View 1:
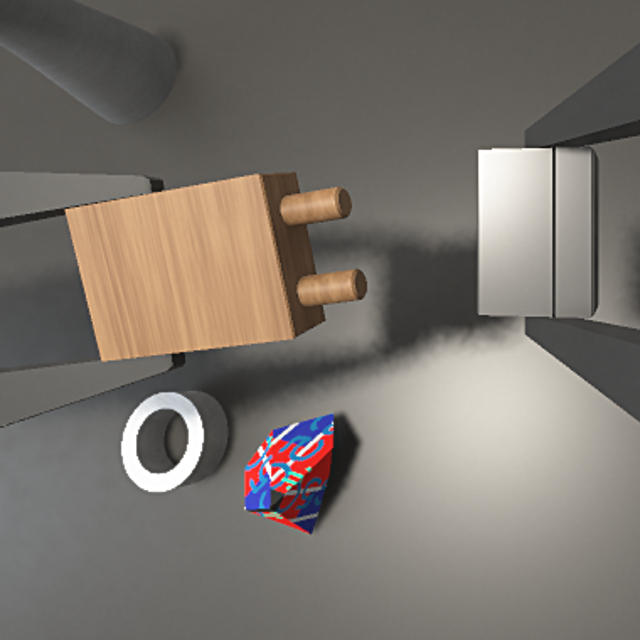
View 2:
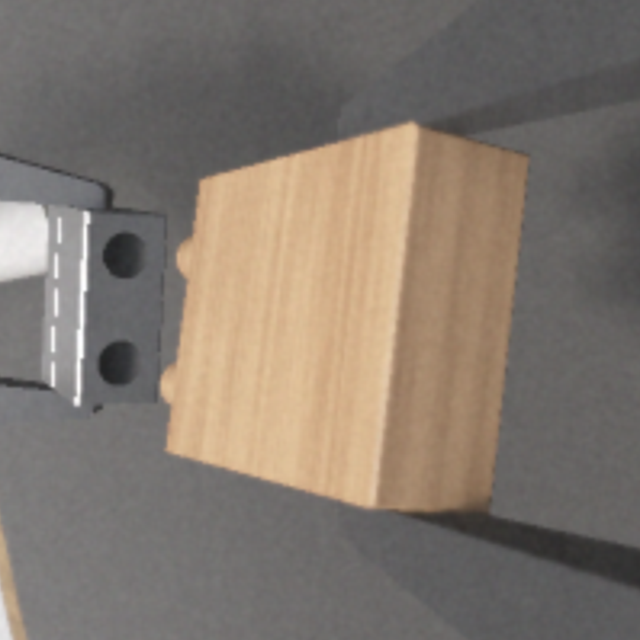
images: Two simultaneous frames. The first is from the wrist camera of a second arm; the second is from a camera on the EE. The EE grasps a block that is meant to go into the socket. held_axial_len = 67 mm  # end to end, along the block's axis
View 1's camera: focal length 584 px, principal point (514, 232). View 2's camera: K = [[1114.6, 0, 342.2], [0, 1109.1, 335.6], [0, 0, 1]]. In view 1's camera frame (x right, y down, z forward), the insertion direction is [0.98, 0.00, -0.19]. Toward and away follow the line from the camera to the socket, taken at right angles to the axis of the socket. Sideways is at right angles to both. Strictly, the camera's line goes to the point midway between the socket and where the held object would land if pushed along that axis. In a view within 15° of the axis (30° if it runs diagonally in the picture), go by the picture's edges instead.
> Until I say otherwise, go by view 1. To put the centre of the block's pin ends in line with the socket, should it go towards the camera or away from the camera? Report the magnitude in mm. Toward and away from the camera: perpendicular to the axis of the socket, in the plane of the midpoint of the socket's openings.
Away, 0.1 mm
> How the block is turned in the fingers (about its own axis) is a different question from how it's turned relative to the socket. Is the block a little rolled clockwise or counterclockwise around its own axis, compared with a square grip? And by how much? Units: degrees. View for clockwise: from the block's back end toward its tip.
Clockwise, 7°
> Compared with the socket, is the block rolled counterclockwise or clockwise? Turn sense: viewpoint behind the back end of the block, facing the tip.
Clockwise
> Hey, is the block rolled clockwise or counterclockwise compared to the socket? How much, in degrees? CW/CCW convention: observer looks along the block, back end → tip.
Clockwise, 7°
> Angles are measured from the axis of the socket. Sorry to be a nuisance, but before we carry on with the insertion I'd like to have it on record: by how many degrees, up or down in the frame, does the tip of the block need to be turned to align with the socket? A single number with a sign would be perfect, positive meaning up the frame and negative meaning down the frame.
-8°
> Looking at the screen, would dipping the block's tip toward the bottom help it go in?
Yes
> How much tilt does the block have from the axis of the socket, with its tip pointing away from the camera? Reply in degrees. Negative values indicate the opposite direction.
-1
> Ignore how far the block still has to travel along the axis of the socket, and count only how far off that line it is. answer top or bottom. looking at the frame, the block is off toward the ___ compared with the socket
bottom
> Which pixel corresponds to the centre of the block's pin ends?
(353, 243)
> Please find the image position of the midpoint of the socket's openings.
(485, 232)
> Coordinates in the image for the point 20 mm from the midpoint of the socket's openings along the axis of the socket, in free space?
(399, 232)
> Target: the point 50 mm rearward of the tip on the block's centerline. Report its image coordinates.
(166, 271)
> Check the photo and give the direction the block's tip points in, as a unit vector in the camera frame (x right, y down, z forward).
[0.97, -0.14, -0.20]
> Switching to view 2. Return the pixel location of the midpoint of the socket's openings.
(123, 309)
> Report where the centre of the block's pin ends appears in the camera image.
(190, 321)
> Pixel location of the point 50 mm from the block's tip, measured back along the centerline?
(363, 322)
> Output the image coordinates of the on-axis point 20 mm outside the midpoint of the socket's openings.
(163, 326)
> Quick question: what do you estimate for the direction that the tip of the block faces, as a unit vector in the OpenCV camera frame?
[-0.51, -0.01, 0.86]
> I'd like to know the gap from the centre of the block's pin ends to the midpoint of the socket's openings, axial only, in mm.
31.0 mm
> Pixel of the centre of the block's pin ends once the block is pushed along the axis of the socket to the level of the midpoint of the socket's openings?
(122, 295)
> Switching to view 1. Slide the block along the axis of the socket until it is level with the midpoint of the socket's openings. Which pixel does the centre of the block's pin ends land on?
(485, 243)
